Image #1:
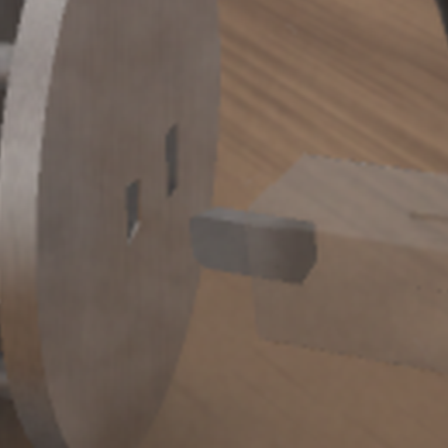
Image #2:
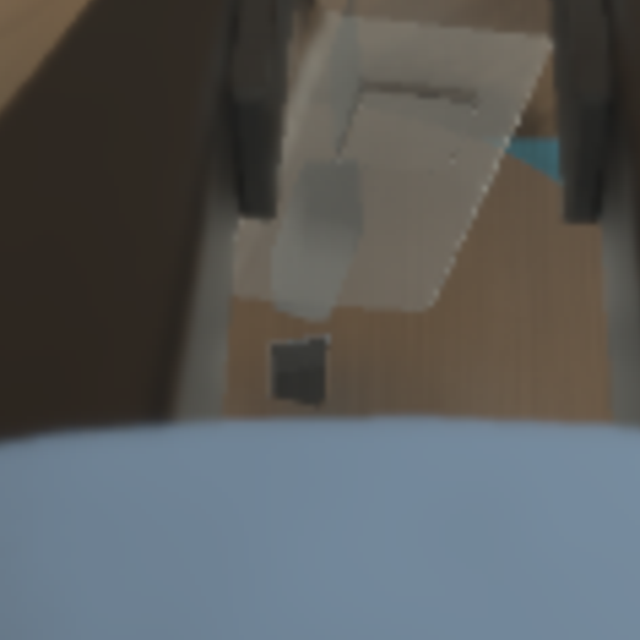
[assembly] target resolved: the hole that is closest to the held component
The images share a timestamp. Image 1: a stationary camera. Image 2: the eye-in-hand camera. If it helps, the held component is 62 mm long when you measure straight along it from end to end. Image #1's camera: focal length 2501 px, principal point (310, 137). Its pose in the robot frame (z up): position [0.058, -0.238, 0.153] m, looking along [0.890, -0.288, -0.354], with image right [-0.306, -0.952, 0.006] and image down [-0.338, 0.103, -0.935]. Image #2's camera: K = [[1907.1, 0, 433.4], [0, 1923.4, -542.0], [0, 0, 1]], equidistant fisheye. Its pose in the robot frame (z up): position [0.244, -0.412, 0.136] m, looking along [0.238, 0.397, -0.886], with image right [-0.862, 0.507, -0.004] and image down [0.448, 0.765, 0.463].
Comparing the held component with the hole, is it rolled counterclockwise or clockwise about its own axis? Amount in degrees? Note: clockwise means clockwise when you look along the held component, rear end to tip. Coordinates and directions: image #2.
counterclockwise, 6°
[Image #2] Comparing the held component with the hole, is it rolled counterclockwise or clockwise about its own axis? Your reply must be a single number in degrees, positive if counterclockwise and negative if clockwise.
+6
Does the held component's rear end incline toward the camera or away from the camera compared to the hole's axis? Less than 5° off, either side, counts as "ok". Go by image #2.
ok
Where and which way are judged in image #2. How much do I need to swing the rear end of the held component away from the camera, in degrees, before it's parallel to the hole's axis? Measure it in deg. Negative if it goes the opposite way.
+4
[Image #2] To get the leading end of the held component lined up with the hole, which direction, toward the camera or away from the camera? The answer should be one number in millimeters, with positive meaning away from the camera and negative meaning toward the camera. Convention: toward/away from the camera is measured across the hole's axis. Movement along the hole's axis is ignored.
-2
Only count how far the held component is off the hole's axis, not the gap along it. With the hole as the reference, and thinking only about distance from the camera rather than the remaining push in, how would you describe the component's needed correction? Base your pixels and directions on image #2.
Closer to the camera
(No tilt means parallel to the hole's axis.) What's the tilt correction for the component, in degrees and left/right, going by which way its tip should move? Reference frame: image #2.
14° right
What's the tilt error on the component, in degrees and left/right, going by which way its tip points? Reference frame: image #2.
14° left
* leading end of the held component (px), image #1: (197, 231)
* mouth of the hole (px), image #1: (133, 208)
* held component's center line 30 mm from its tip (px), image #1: (429, 270)
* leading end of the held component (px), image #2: (293, 294)
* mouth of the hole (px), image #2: (297, 369)
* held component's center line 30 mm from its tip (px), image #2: (381, 61)
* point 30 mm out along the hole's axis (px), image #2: (282, 132)
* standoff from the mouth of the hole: 8 mm
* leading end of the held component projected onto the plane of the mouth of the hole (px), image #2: (297, 349)
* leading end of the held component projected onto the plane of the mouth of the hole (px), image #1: (133, 225)
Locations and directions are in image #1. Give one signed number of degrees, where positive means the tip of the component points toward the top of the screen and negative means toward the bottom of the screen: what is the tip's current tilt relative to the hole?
3
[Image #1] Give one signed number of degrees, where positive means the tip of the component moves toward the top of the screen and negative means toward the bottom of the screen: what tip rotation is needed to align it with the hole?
-3
